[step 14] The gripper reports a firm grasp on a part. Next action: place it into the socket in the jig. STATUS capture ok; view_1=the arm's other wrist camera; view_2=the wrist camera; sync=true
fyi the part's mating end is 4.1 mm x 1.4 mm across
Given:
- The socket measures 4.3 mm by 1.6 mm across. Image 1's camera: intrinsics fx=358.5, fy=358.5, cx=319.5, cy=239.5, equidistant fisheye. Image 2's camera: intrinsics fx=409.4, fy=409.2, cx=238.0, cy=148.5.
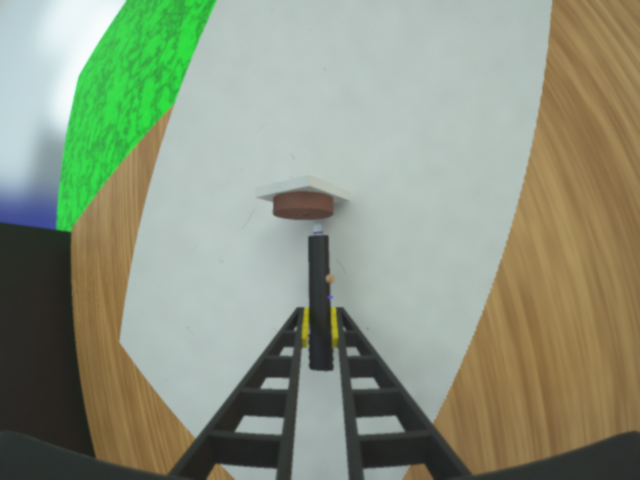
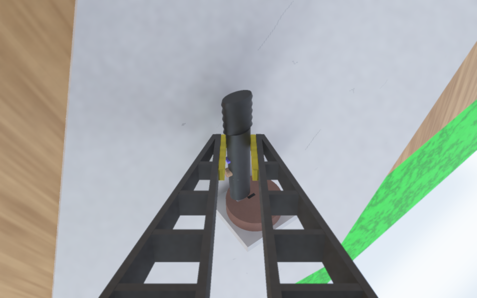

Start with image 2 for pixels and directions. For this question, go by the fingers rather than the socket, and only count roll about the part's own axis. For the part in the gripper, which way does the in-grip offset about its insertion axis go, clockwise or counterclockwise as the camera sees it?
counterclockwise
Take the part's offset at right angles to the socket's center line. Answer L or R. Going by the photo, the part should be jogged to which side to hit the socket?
R
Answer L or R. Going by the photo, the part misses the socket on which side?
L
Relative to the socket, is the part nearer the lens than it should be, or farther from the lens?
Nearer
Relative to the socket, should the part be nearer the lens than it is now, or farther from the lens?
Farther
